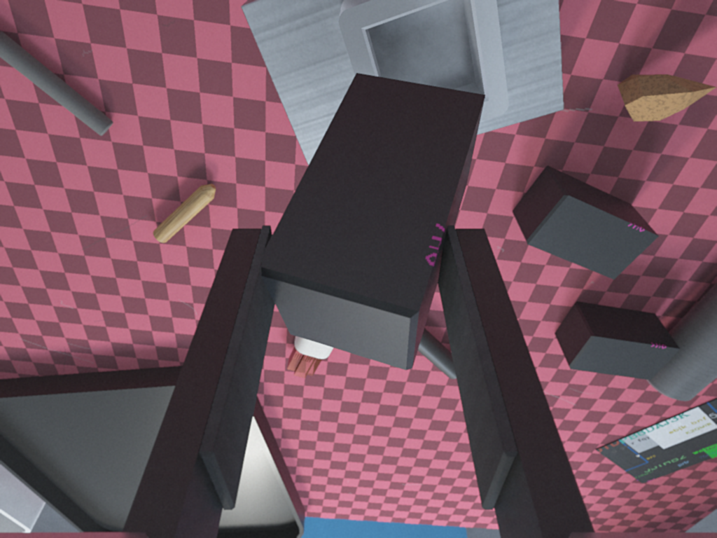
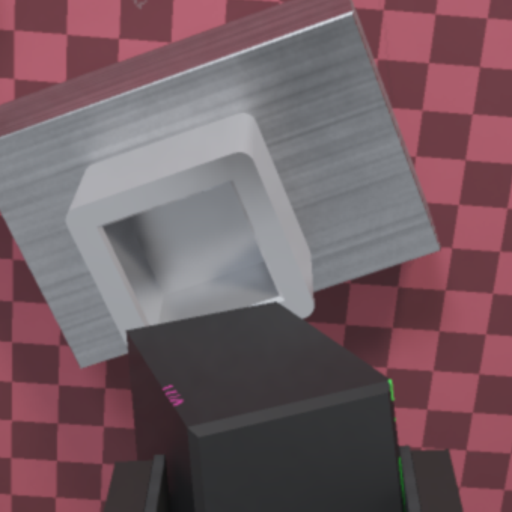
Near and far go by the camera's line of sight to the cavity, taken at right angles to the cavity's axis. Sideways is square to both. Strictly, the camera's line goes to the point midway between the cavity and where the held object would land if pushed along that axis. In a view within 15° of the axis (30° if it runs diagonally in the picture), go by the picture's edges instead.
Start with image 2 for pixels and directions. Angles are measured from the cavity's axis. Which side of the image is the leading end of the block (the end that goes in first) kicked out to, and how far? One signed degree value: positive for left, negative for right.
15°
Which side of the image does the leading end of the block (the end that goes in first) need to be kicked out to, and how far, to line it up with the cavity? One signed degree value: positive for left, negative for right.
-15°
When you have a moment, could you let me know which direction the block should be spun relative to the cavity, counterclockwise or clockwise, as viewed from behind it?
Counterclockwise
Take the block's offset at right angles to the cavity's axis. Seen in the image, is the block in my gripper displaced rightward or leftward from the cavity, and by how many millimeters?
Rightward, 5 mm
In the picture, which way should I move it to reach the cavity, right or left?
left
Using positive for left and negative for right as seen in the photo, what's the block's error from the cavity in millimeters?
-5 mm
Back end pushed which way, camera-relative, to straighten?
Away from the camera.
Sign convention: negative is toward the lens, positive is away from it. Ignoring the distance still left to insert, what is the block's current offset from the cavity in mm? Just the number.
-2
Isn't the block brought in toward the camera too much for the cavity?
Yes
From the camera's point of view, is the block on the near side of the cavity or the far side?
The near side.
